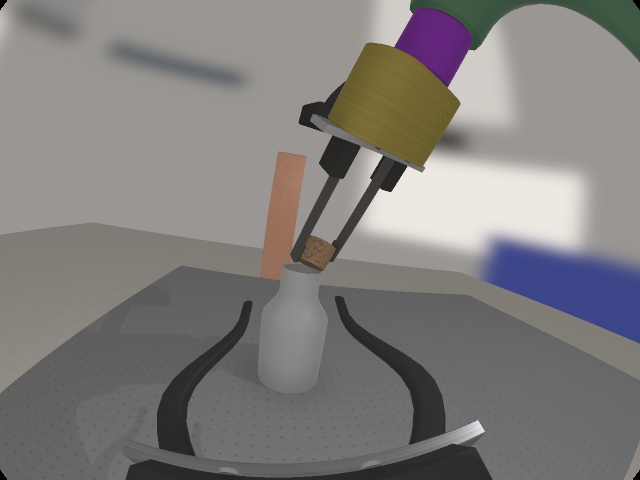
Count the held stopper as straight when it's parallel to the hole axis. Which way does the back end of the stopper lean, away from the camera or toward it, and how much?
Away from the camera, 21 degrees.
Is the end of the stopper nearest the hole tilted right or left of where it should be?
left
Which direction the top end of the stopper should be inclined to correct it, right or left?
It should be inclined to the left.
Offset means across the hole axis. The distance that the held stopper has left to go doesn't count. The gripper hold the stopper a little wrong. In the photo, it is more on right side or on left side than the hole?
Right side
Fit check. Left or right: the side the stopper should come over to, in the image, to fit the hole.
Left
